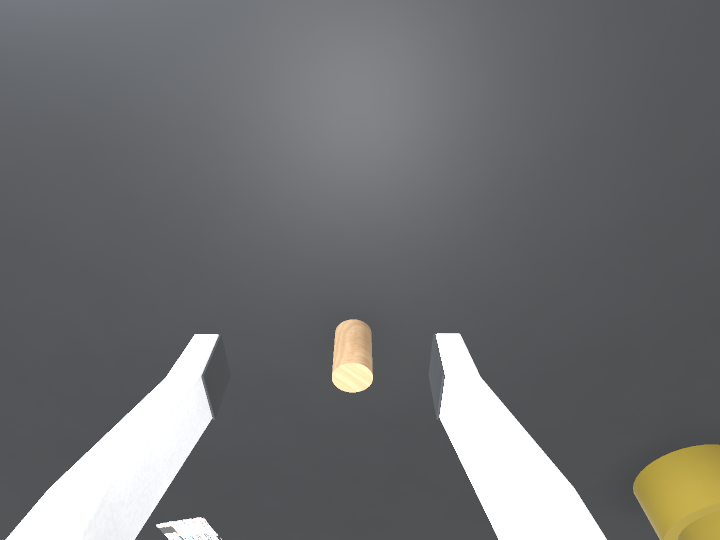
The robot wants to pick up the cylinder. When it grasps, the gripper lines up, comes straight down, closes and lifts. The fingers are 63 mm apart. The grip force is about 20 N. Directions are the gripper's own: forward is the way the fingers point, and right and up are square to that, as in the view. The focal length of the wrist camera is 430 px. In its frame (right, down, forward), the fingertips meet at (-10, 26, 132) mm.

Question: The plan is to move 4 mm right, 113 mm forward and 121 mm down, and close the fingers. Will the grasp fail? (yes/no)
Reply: no

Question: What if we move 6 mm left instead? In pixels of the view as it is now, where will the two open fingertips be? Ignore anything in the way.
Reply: (208, 355) and (412, 355)

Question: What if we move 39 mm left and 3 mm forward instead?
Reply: (105, 348) and (305, 348)

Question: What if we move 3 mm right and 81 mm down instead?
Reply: (265, 504) and (420, 503)
